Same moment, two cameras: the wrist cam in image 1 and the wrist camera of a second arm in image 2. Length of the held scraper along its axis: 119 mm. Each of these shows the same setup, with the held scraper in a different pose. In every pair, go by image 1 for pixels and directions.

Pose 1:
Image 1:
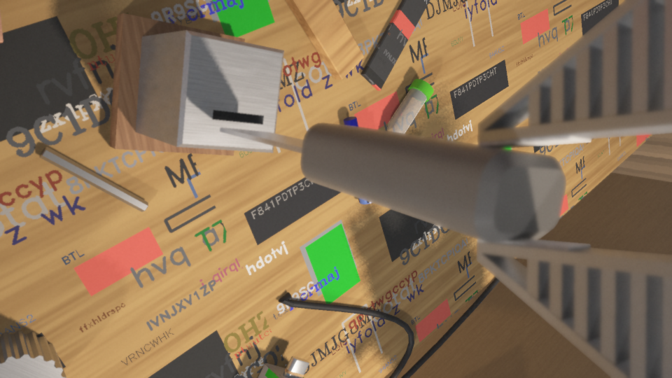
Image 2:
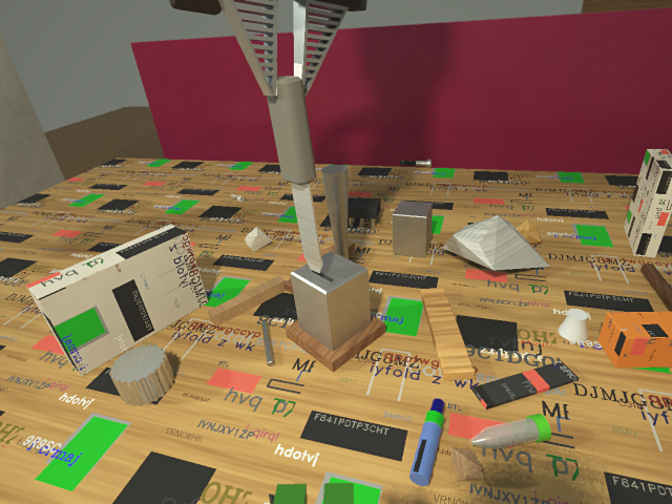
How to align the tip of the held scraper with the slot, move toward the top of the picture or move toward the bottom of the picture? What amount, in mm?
4 mm up
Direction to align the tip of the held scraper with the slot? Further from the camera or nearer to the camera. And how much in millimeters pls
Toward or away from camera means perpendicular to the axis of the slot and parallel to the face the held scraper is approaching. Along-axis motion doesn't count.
3 mm further
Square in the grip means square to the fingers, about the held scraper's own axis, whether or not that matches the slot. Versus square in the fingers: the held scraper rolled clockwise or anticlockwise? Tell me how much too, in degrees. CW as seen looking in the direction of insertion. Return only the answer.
1 degree clockwise
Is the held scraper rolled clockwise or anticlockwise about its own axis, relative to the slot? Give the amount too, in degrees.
0 degrees
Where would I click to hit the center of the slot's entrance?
[238, 117]
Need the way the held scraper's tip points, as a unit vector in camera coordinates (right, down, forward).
[-0.55, -0.19, 0.81]

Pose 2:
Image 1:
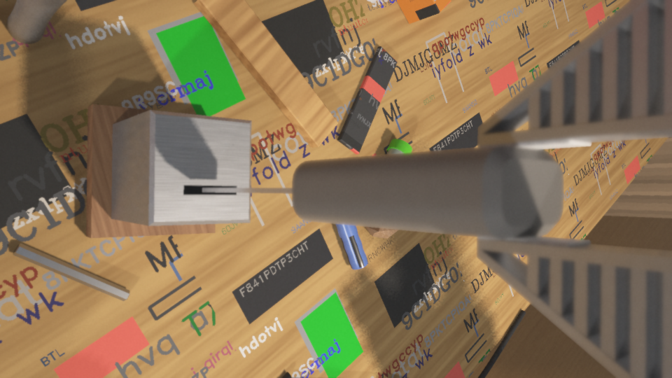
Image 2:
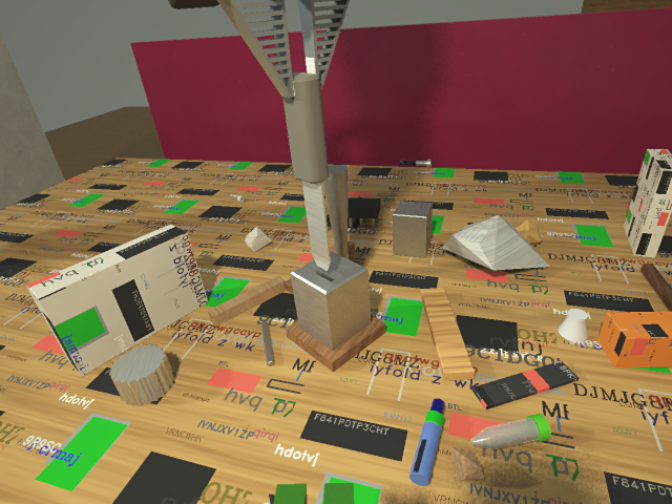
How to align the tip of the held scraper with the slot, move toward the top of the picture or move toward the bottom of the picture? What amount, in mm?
0 mm
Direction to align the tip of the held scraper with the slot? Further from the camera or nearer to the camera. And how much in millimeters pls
0 mm
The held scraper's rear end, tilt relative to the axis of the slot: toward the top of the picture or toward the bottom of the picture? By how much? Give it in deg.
0 degrees
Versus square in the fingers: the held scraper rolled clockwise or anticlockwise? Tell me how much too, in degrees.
0 degrees
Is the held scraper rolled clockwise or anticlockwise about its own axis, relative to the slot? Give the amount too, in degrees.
0 degrees
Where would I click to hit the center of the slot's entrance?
[211, 190]
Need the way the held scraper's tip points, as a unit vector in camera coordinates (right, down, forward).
[-0.61, 0.00, 0.80]
